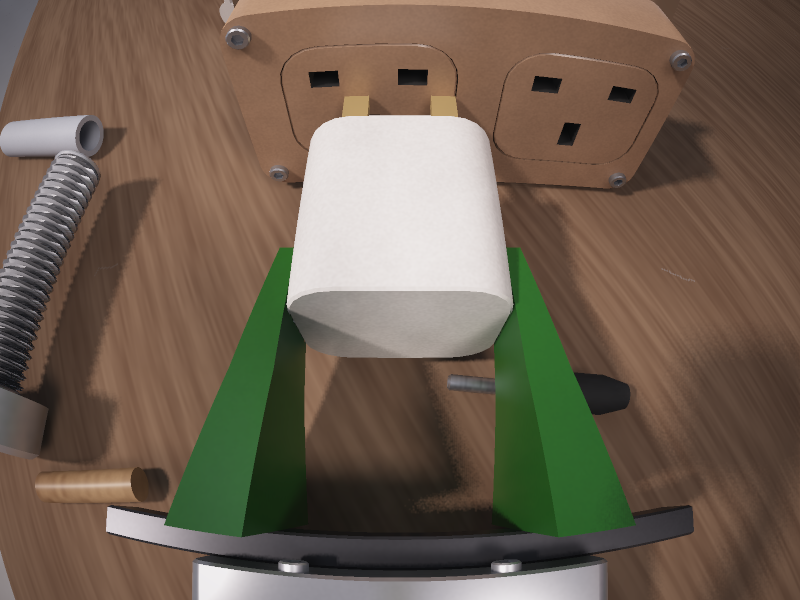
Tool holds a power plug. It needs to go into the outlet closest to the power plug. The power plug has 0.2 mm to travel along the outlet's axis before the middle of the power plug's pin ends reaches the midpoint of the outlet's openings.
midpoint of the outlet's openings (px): (369, 106)
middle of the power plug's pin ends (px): (400, 126)
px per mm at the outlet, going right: 3.8

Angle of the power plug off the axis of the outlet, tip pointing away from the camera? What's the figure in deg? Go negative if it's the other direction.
0

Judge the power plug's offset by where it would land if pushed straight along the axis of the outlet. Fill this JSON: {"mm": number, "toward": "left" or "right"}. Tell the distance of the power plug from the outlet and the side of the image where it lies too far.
{"mm": 8, "toward": "right"}

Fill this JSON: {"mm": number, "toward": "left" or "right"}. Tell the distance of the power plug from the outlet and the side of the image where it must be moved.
{"mm": 8, "toward": "left"}

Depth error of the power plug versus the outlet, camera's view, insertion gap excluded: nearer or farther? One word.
farther

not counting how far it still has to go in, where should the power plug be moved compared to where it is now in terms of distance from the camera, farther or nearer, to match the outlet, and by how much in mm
nearer, 7 mm
